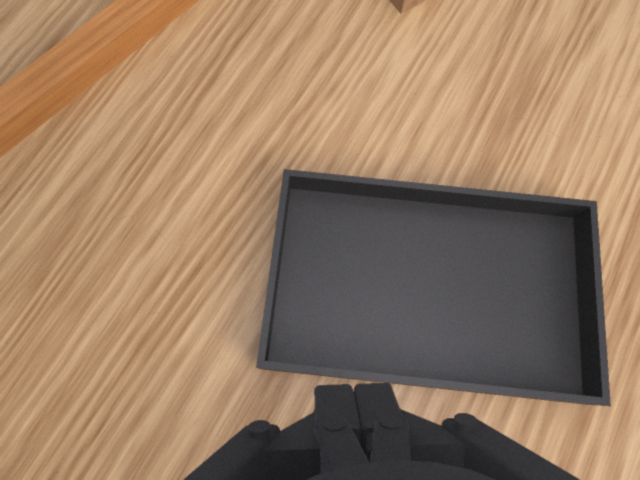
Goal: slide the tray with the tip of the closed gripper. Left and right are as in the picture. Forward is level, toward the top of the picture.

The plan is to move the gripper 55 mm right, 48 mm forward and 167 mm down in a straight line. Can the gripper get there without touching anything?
No.
